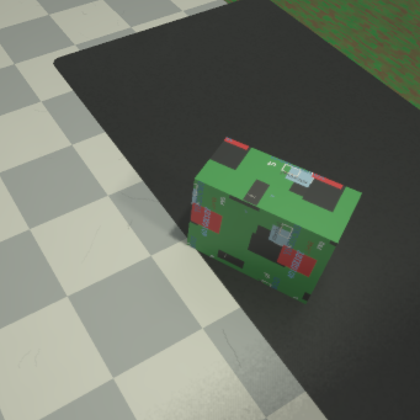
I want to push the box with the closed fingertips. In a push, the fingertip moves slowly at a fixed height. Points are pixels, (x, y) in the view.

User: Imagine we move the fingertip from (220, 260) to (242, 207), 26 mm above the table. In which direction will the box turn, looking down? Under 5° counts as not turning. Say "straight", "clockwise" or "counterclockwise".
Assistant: clockwise
